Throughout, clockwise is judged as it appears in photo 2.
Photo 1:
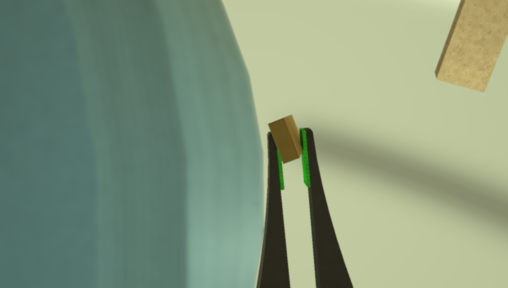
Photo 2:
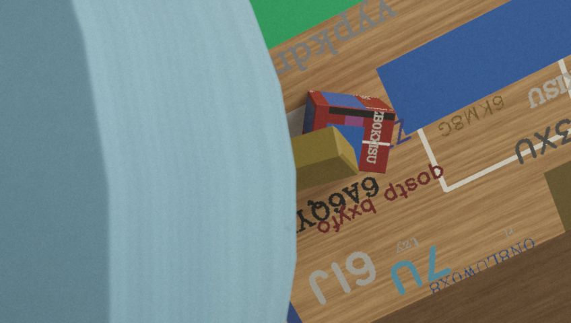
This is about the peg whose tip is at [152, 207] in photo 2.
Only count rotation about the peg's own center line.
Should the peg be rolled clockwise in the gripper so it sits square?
No
